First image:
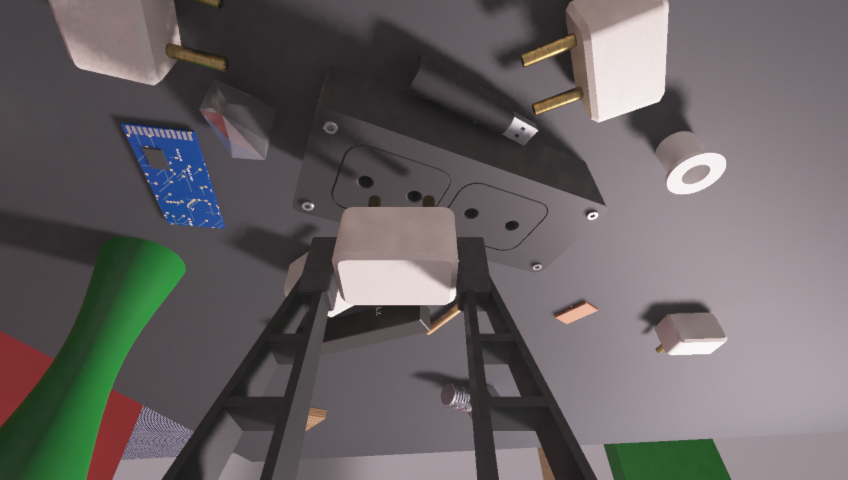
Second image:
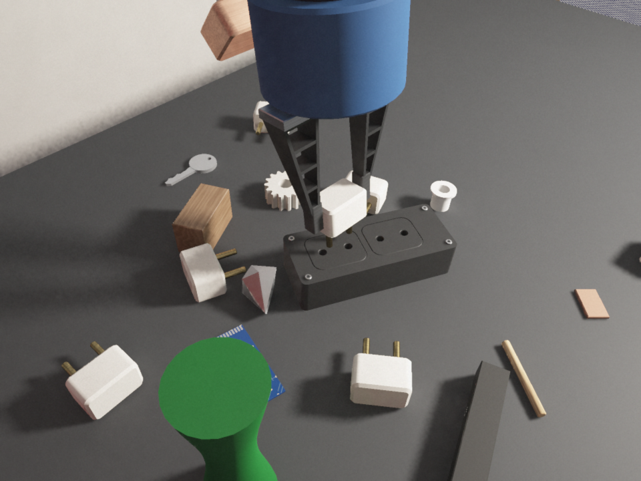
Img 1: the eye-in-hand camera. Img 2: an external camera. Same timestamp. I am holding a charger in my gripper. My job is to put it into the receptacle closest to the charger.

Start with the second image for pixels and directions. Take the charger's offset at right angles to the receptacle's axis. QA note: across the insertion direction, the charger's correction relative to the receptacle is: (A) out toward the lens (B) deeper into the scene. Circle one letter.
A

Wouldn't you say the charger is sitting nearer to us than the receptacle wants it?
No

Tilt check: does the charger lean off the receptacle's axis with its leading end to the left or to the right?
right

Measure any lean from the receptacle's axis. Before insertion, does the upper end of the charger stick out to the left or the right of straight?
left

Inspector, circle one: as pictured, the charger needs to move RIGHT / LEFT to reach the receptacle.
Left

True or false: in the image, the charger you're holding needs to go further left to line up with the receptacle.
True

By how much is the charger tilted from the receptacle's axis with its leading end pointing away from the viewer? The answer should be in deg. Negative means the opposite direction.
-2.8

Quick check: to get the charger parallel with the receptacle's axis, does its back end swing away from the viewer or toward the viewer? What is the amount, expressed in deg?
toward, 2.8°

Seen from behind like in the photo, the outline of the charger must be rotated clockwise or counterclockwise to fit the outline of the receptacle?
clockwise
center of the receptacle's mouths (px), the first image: (390, 189)
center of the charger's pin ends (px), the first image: (401, 199)
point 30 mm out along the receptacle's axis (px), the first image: (387, 253)
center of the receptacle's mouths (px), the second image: (335, 249)
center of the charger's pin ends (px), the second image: (339, 239)
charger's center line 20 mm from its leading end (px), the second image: (338, 217)
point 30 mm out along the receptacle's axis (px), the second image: (337, 217)
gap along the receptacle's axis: 6 mm
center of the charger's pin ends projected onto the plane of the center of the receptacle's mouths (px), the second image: (338, 245)
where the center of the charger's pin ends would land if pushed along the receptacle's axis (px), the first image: (402, 187)
